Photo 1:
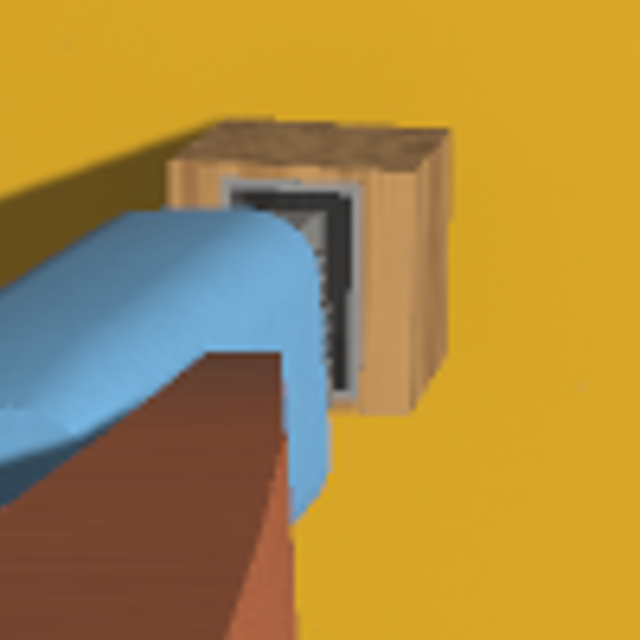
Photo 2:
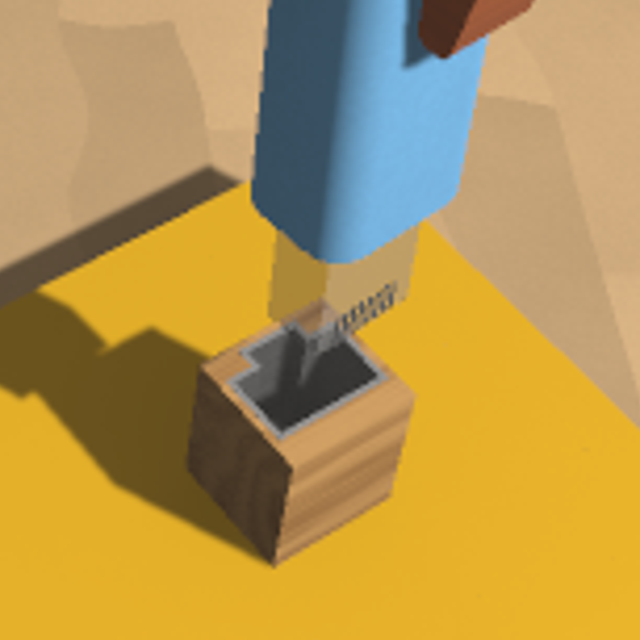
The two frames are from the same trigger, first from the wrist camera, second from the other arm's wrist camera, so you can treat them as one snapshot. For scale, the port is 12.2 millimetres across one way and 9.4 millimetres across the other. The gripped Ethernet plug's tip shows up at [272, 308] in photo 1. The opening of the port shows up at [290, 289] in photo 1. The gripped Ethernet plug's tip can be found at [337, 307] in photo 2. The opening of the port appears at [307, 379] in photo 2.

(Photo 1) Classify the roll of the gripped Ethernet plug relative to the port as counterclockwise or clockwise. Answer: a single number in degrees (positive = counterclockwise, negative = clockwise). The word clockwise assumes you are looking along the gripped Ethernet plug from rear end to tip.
+4

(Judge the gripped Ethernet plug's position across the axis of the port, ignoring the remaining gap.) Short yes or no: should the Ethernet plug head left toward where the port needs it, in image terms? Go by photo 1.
Yes

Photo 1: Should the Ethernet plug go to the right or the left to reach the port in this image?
The left

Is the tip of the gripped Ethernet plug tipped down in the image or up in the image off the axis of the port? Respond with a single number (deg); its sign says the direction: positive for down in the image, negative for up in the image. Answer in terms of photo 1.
0
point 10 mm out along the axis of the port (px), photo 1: [260, 323]
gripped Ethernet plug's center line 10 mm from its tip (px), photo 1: [230, 345]
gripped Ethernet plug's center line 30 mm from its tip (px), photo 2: [372, 66]
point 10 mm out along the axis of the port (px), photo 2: [320, 314]
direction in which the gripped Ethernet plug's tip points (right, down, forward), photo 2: [-0.04, 0.64, 0.76]
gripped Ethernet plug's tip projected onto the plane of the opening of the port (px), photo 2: [322, 380]
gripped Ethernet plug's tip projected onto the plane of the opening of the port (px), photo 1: [305, 271]

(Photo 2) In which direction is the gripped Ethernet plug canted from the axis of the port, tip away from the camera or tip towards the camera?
towards

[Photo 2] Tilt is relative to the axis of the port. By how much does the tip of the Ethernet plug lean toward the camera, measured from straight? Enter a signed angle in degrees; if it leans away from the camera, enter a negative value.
2°
